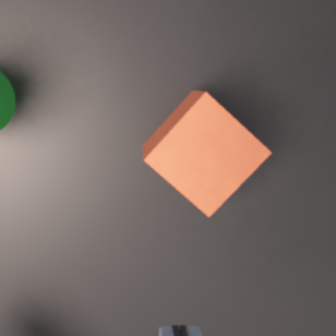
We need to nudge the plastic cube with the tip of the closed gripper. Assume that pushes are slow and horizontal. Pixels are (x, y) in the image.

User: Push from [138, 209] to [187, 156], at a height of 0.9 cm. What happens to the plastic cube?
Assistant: It slides along with almost no turn.
